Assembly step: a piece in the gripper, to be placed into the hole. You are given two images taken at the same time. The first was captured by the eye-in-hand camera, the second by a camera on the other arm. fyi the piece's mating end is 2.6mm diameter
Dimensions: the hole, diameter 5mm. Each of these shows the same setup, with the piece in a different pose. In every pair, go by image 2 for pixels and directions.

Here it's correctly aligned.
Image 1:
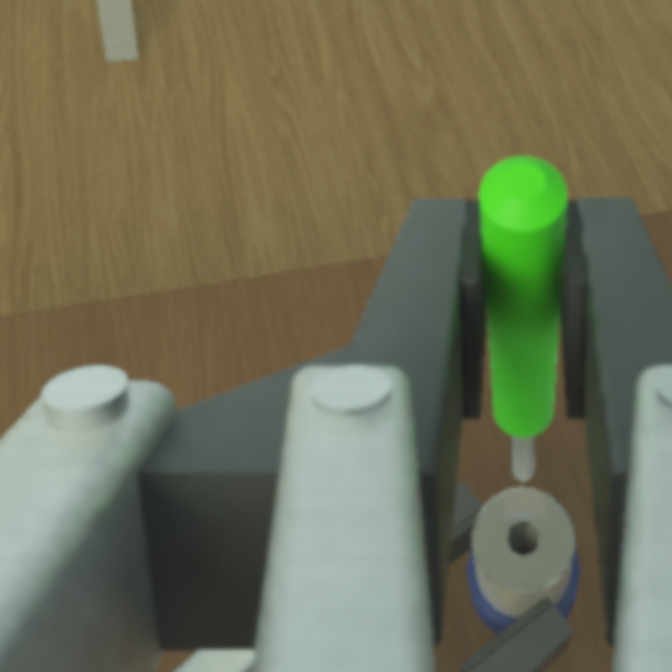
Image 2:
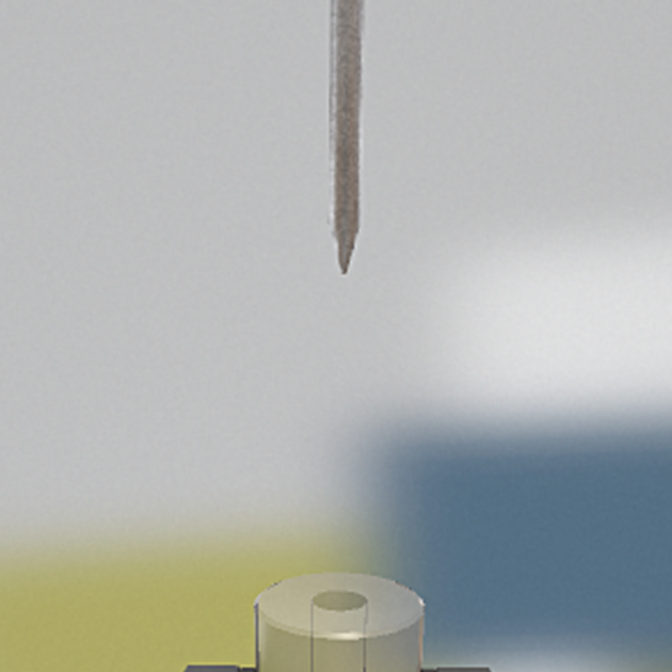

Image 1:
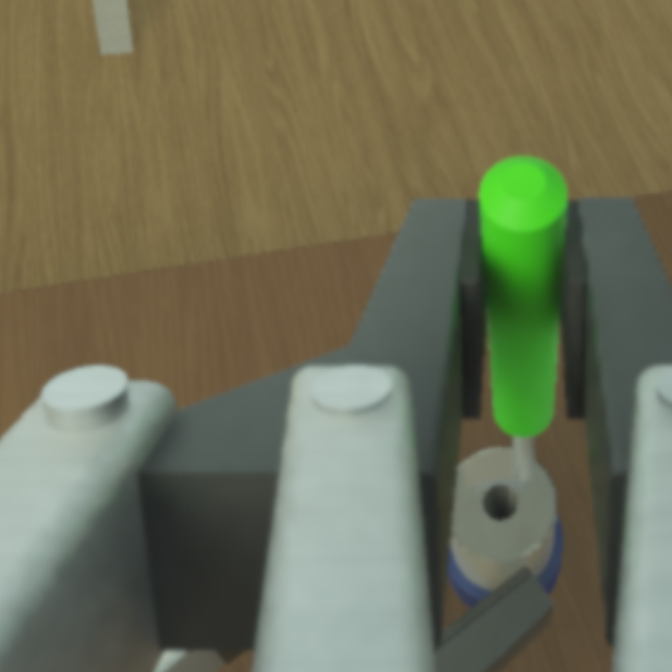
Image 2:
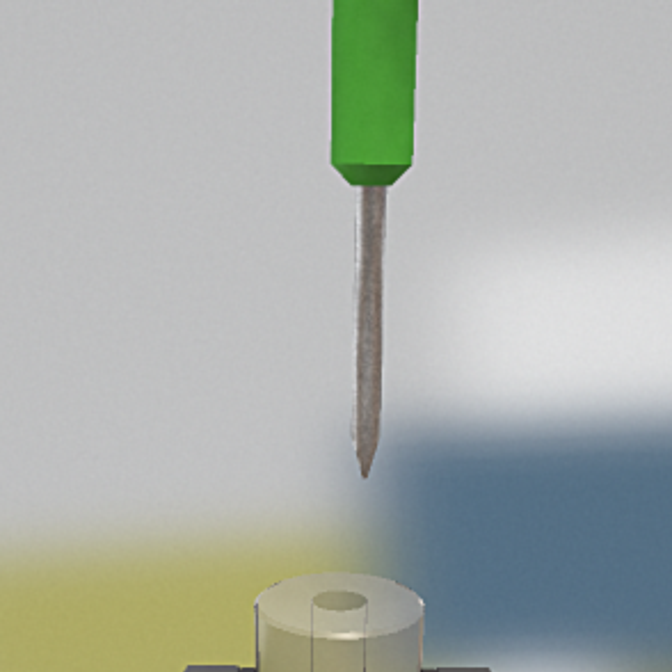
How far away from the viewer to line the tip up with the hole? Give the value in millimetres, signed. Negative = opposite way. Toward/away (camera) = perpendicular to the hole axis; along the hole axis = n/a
-2.4
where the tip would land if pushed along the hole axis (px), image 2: (362, 591)
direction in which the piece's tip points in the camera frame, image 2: [-0.02, 0.94, 0.35]
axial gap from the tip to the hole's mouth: 10.9 mm

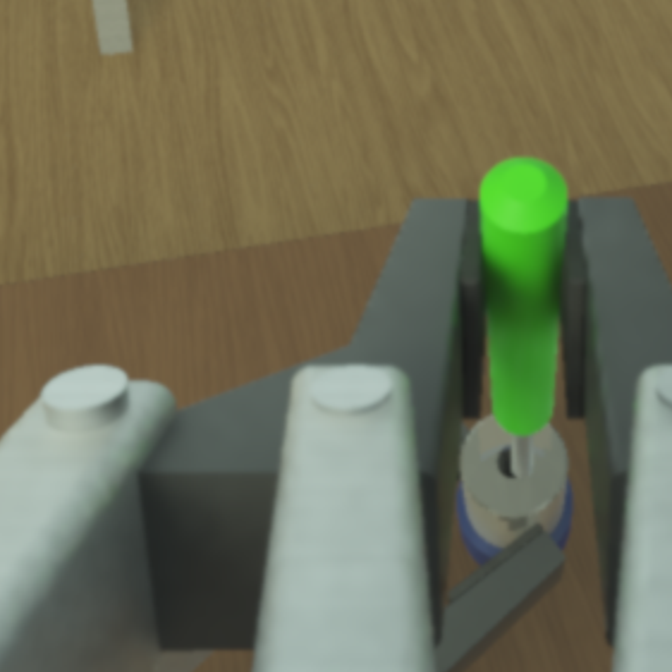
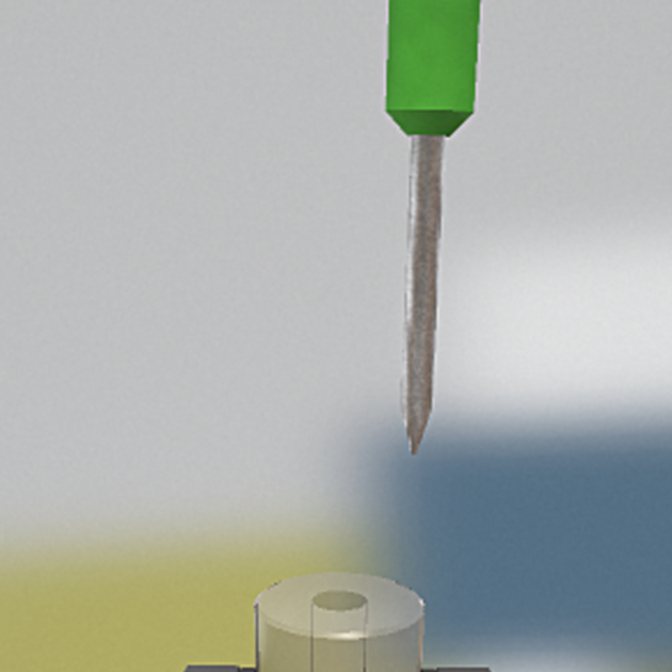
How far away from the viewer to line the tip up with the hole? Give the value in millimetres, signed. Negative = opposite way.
2.9
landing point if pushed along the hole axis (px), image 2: (408, 614)
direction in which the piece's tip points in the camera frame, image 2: [-0.02, 0.94, 0.35]
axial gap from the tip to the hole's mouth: 14.6 mm

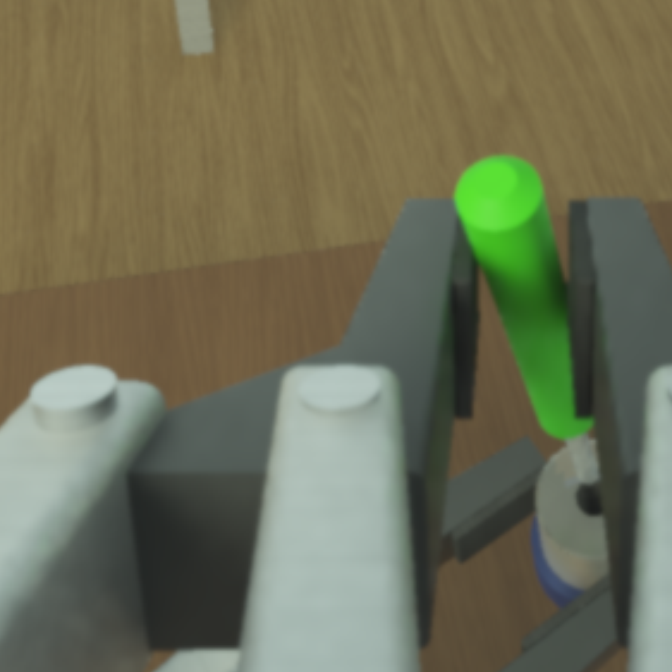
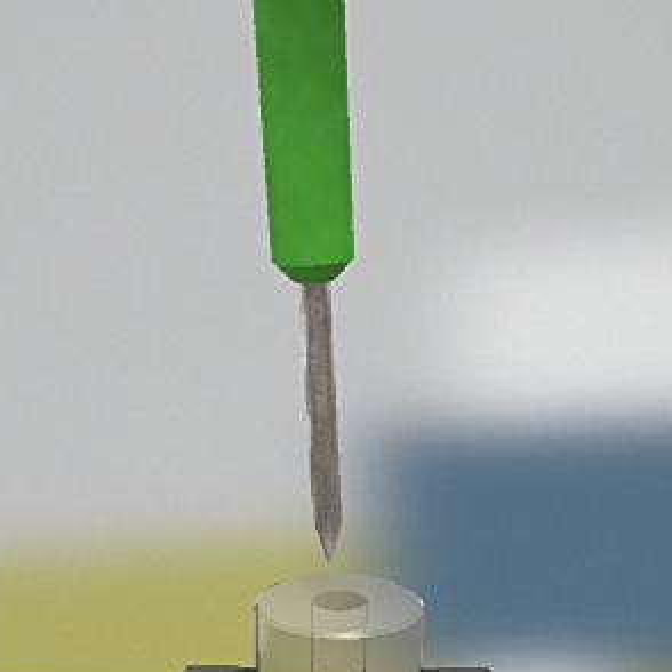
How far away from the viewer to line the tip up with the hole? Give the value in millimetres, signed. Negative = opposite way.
-0.1
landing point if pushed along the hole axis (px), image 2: (329, 600)
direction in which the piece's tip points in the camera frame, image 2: [0.04, 0.91, 0.42]
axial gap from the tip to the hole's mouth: 3.8 mm

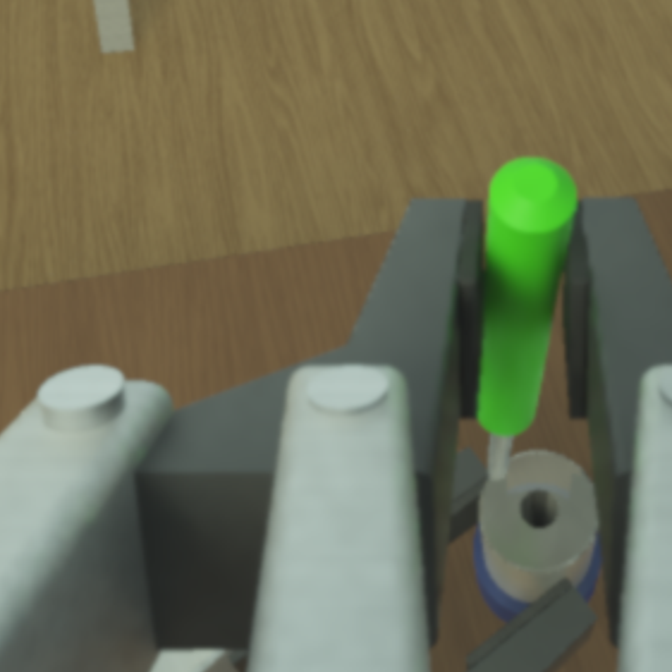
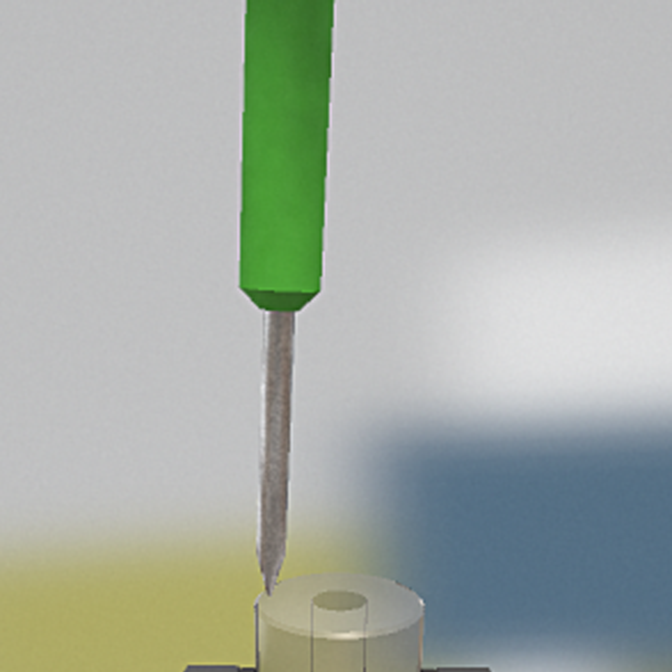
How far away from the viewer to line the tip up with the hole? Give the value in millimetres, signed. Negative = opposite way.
2.1
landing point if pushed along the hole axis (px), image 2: (269, 609)
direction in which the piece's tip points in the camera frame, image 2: [-0.05, 0.95, 0.31]
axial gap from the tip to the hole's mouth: 1.3 mm
